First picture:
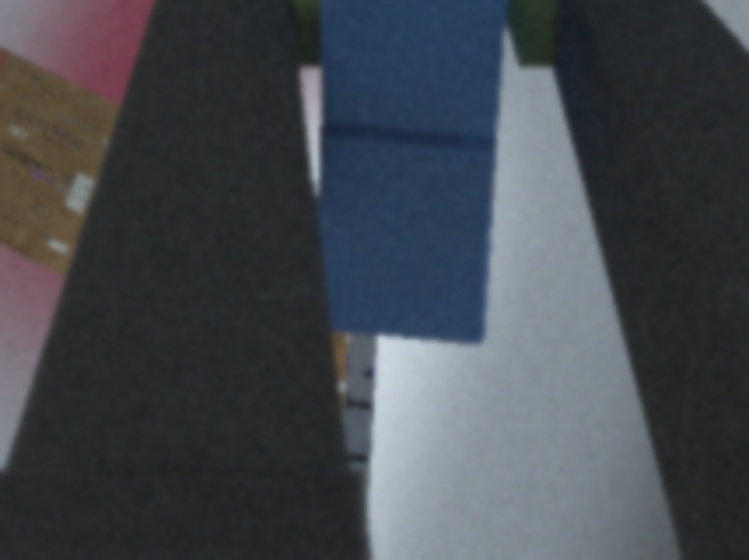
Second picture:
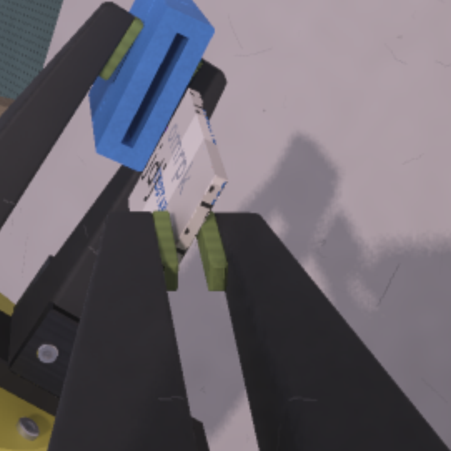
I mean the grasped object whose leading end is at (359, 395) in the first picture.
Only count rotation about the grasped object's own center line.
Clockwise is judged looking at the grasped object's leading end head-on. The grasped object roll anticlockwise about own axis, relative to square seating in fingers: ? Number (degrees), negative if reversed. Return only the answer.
25

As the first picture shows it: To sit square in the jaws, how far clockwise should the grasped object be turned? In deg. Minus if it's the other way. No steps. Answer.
25

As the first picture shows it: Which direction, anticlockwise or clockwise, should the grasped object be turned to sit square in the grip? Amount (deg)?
25° clockwise
